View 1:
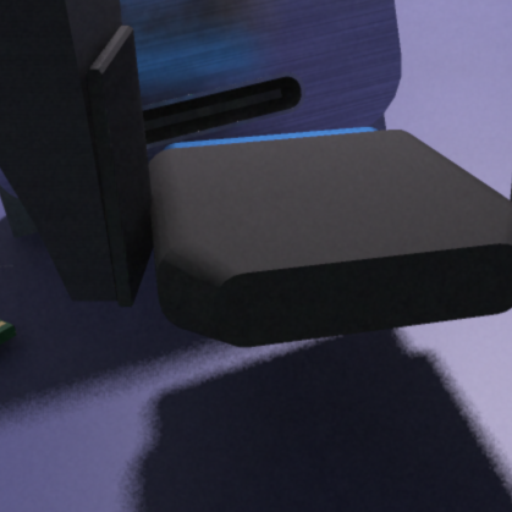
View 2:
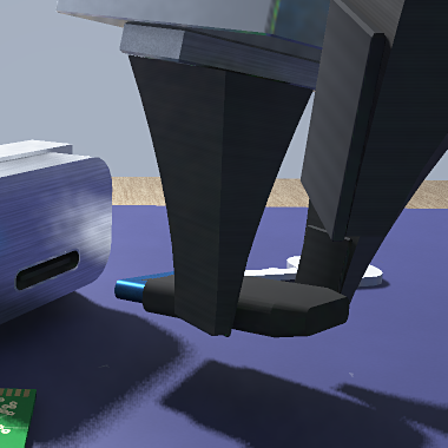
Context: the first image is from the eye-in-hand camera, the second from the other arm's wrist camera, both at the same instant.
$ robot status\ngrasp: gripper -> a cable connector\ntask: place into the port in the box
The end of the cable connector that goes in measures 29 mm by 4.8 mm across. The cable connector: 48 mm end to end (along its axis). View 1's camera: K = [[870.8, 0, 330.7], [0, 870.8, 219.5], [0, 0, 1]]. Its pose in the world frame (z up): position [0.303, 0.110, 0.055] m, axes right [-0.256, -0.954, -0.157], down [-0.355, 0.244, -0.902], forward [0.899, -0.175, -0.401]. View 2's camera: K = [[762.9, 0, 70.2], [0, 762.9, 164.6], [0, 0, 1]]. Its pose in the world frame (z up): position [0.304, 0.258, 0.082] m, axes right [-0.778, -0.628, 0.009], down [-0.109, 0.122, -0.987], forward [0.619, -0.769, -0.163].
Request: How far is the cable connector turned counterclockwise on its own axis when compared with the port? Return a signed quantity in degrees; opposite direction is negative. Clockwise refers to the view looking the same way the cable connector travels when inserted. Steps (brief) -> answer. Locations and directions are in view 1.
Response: Across its tip, its midline runs from (161, 162) to (381, 143)
Matched to the port, that would run from (163, 178) to (380, 127)
So it's rolled about 8° clockwise
Final answer: -8
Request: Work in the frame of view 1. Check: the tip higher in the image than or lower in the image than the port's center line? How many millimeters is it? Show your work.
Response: Tip at (274, 152), port at (213, 110)
Gap along the axis ≈ 30.5 mm
Pushed straight in, it lands at (225, 100)
Its miss has a component of 9.0 px up in the image
Scale that way ≈ 6.16 px/mm
Offset = 9.0 / 6.16 = 1.5 mm
Final answer: higher, 1.5 mm
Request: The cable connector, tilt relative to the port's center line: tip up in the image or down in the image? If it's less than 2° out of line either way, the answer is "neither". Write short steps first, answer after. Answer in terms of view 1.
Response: Tip at (274, 152)
30 mm back along its center line: (324, 222)
If it were straight, that would be at (353, 235)
The difference has a component of 15.6 px up in the image
At about 9.57 px/mm, that's 15.6 / 9.57 = 1.6 mm
Its back end leans asin(1.6 / 30) = 3° that way, so its tip points down in the image
Final answer: down
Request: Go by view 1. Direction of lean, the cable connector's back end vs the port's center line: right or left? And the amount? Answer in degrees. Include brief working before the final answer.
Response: Tip at (274, 152)
30 mm back along its center line: (324, 222)
If it were straight, that would be at (353, 235)
The difference has a component of 28.1 px left
At about 9.81 px/mm, that's 28.1 / 9.81 = 2.9 mm
Its back end leans asin(2.9 / 30) = 6° that way, so its tip points right
Final answer: left, 6°
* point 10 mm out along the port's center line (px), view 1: (226, 126)
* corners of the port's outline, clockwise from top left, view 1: (117, 116), (297, 73), (303, 105), (126, 149)
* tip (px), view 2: (147, 284)
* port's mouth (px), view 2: (48, 269)
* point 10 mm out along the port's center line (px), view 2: (78, 275)
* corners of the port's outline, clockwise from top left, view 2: (15, 272), (78, 248), (78, 266), (15, 292)
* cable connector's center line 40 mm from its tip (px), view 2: (292, 309)
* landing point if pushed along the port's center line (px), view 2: (53, 263)
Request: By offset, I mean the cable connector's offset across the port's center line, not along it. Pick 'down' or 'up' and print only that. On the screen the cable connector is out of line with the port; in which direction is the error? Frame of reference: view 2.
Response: up
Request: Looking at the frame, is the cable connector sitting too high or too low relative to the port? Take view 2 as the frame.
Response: Too high
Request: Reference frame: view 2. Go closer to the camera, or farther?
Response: Closer.
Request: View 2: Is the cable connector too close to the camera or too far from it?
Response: Too far
